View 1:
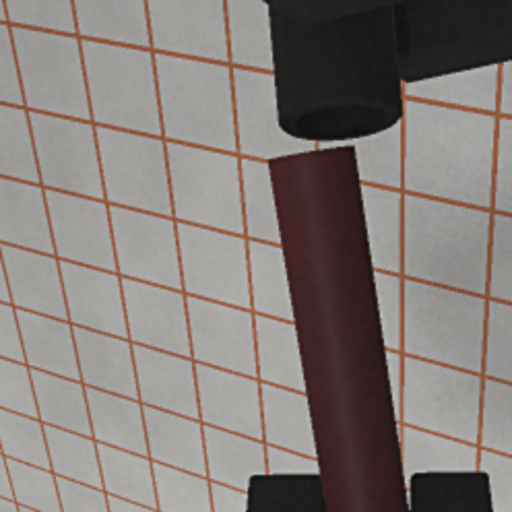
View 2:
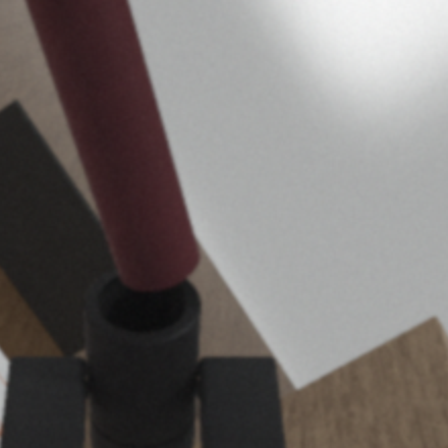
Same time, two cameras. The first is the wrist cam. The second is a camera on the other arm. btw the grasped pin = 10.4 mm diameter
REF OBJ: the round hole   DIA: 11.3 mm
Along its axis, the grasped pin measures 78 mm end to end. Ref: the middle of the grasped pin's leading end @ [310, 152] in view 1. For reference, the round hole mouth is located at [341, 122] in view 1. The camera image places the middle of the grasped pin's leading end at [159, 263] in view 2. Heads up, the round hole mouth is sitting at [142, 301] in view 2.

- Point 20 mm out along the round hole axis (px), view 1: [356, 291]
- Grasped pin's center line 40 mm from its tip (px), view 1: [362, 480]
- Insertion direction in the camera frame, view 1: [-0.09, -1.00, 0.02]
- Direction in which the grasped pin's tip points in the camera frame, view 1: [-0.16, -0.96, -0.24]
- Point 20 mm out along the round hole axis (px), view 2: [142, 170]
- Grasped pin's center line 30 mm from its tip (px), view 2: [92, 48]
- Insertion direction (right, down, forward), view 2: [0.00, 0.68, 0.73]
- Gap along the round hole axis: 3.3 mm
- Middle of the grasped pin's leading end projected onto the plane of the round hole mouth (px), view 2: [159, 283]
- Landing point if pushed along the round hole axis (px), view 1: [308, 124]

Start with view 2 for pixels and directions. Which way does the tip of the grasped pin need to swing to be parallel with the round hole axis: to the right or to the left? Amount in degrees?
Left, 14.7°

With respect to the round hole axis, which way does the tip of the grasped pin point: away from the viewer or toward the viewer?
Toward

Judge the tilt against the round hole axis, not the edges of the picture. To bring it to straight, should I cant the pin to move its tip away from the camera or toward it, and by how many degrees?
Tip away from the camera, 3.7°

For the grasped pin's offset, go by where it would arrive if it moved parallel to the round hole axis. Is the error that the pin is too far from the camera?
Yes

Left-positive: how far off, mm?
-2.1 mm

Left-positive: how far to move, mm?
2.1 mm

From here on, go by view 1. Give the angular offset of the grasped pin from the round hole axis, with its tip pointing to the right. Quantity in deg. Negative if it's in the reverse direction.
-3.9
